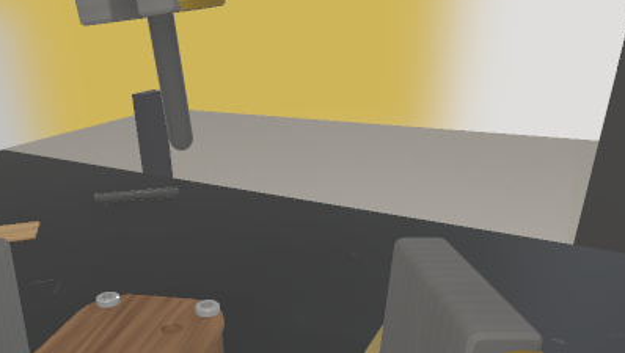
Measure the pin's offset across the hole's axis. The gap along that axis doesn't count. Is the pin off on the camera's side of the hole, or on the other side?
the camera's side
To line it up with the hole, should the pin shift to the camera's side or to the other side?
the other side
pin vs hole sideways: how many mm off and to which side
6.8 mm, right
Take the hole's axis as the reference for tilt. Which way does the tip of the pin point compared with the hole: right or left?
Right
